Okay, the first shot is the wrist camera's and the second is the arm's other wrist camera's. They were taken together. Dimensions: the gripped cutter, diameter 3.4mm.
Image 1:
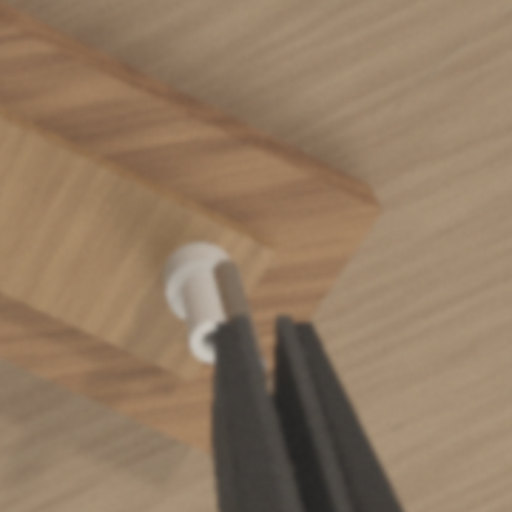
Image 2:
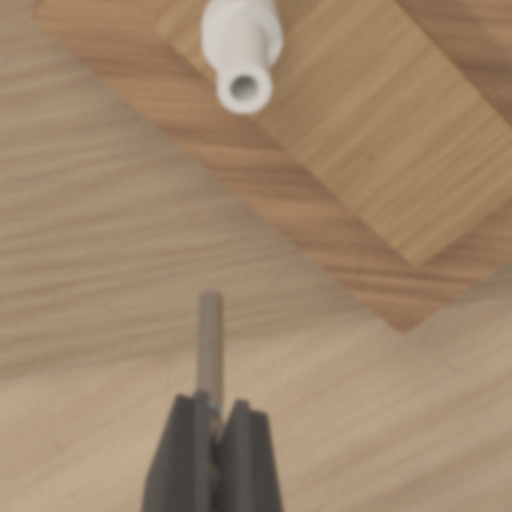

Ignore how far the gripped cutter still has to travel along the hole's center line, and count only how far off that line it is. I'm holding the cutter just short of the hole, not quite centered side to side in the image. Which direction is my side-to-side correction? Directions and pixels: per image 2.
Rightward.
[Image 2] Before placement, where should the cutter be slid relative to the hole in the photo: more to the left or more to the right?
It should be slid more to the right.
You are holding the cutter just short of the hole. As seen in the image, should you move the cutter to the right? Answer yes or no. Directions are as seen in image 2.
Yes
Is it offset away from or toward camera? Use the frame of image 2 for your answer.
Away
